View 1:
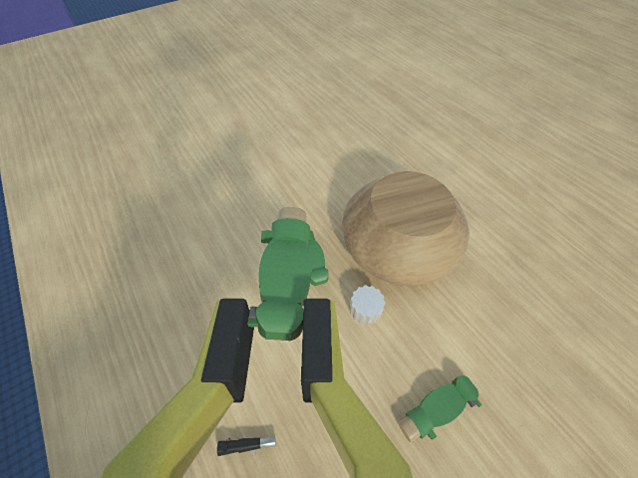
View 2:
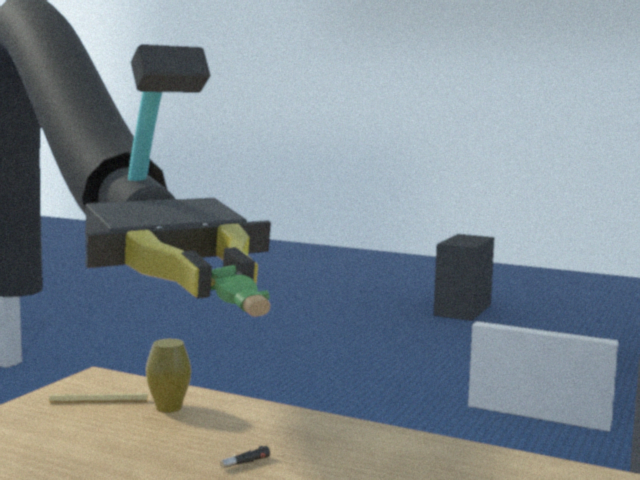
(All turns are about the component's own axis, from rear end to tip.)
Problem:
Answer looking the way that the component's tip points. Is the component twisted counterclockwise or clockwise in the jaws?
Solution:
clockwise
